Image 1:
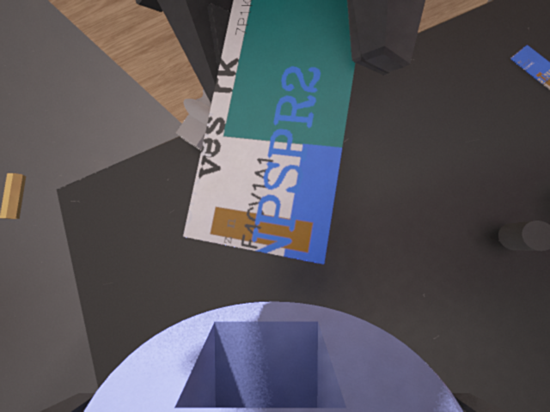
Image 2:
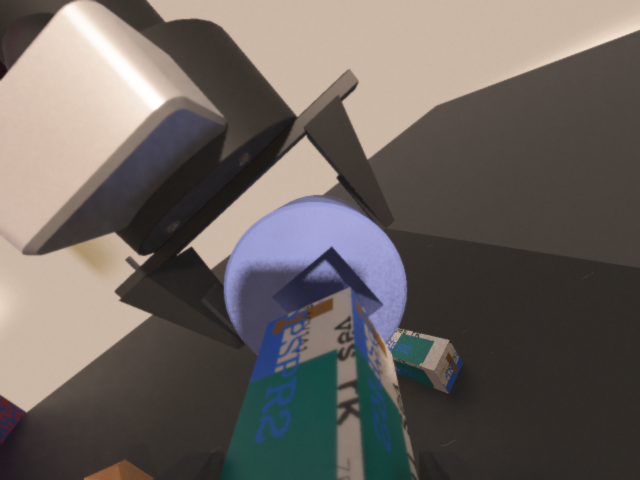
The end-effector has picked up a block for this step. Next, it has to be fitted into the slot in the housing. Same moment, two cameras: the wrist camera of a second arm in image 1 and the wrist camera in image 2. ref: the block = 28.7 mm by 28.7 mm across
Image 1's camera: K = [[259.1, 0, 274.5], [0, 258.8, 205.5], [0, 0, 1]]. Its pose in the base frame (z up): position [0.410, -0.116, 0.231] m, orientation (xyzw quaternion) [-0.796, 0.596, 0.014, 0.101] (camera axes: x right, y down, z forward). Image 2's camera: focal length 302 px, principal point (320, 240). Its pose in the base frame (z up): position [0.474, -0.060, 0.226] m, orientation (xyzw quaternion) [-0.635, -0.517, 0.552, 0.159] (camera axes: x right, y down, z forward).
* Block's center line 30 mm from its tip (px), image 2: (327, 433)
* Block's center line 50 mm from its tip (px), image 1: (299, 61)
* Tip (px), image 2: (330, 338)
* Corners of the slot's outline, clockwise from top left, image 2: (271, 296), (331, 246), (383, 305), (323, 351)
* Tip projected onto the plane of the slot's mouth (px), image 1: (266, 348)
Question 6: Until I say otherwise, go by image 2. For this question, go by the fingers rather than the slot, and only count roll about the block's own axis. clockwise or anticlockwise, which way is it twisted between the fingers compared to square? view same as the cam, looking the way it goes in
anticlockwise
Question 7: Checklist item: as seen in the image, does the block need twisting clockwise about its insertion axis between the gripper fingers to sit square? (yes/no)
Yes
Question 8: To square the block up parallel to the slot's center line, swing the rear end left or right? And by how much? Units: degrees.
Right, 2°
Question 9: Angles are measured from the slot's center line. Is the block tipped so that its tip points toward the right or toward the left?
Its tip points toward the right.
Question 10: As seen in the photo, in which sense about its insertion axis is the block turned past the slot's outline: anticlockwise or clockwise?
clockwise
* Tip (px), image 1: (266, 248)
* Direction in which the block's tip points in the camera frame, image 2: [0.05, -0.42, 0.91]
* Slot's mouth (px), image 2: (327, 300)
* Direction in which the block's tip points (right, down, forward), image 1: [-0.17, 0.98, -0.10]
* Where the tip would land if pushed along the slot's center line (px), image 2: (330, 305)
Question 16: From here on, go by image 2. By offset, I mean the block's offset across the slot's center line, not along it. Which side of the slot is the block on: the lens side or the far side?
the far side
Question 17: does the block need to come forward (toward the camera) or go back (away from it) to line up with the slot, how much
forward, 1.9 mm
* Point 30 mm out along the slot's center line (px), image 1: (263, 232)
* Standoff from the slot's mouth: 25.8 mm
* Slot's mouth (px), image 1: (264, 354)
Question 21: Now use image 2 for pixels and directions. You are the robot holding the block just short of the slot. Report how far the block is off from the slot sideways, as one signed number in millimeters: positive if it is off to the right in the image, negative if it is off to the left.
+1.0 mm
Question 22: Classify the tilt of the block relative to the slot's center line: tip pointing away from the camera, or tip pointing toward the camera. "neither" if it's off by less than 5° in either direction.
Toward
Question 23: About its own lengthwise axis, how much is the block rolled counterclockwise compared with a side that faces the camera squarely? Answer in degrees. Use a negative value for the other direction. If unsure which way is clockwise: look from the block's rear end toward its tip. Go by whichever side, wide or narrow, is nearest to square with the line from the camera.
30
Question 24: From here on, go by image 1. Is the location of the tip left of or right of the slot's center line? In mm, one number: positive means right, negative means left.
0.6
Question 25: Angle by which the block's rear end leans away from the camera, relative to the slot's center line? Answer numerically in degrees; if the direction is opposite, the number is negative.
9
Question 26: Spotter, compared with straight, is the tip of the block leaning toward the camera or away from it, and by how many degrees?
Toward the camera, 9°
